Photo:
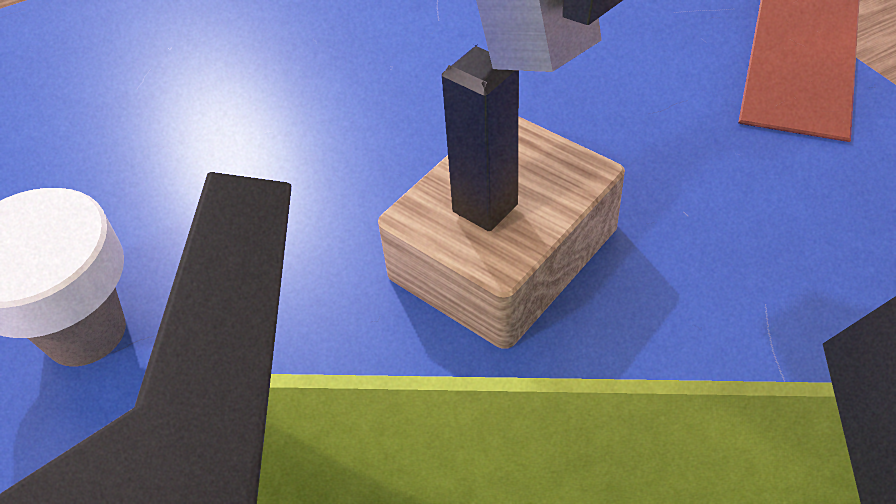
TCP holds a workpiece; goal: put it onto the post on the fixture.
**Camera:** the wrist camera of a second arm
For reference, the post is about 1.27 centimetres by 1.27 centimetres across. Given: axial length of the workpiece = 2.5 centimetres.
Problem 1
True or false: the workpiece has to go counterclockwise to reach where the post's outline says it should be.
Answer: False.
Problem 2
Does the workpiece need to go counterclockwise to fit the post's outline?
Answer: No
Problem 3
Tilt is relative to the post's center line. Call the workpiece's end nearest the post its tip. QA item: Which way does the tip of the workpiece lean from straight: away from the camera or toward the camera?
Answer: The tip leans 5.0° toward the camera.
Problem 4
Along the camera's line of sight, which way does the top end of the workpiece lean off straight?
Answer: Away from the camera
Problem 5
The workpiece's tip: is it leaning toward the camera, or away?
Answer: toward
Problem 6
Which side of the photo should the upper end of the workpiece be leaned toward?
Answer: The right.
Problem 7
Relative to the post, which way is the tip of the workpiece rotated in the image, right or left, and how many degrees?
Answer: Right, 10.8 degrees
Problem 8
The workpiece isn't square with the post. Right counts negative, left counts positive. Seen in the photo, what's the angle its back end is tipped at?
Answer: 10.8°
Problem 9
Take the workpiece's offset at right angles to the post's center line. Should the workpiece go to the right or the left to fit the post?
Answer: It should go to the left.
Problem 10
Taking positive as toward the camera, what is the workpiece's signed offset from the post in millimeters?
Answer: -4 mm
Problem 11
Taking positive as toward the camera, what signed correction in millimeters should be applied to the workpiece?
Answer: +4 mm
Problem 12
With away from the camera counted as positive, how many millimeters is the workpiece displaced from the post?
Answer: 4 mm
